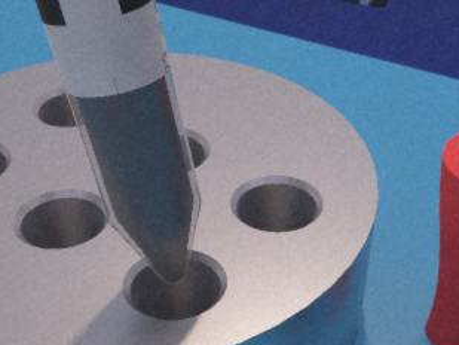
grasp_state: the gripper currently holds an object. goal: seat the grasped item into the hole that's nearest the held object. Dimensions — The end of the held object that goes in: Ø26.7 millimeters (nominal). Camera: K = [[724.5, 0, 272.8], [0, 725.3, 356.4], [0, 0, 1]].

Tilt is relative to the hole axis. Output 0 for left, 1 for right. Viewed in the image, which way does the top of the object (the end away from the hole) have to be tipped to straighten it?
1
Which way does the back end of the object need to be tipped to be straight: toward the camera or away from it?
The back end needs to be tipped toward the camera.
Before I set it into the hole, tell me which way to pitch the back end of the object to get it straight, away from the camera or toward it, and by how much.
Toward the camera by 10.1°
